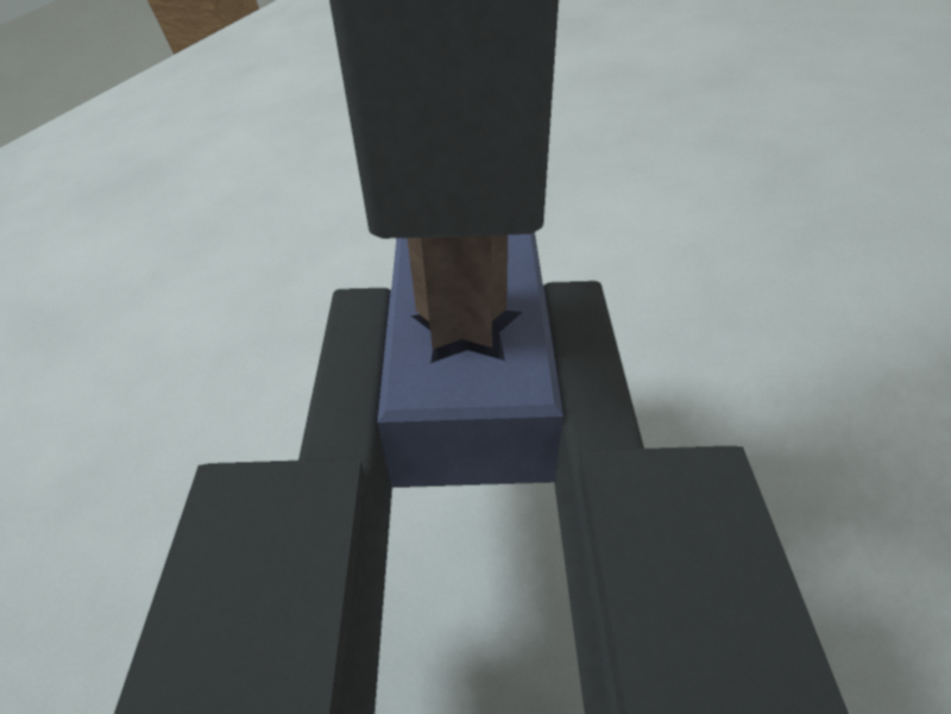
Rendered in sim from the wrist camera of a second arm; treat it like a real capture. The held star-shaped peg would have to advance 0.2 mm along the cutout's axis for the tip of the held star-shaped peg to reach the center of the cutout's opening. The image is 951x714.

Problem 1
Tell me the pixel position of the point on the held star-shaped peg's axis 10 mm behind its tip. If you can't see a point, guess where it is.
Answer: (459,275)
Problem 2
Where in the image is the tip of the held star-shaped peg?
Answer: (461,323)
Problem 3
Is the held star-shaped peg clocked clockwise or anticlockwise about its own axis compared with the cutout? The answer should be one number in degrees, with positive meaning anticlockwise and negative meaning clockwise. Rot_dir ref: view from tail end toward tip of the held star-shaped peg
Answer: 0
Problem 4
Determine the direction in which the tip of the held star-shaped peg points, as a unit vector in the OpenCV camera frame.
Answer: [0.02, 0.69, 0.73]
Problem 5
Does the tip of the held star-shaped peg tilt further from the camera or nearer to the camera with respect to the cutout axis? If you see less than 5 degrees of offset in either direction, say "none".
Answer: none
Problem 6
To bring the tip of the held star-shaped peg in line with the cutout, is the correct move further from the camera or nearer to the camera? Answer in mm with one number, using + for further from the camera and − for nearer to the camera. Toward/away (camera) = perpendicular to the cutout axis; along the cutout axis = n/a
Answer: -0.5
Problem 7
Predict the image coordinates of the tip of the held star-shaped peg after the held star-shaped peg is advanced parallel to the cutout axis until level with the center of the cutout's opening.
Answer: (461,324)
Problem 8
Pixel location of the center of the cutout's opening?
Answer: (467,326)
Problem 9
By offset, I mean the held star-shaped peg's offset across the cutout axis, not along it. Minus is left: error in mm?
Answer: -0.8 mm
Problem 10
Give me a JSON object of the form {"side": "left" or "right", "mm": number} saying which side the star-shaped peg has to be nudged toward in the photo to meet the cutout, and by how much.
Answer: {"side": "right", "mm": 0.8}
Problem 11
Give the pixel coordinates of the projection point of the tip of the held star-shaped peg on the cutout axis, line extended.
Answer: (467,325)
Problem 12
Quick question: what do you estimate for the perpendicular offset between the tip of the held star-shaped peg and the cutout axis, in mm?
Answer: 1.0
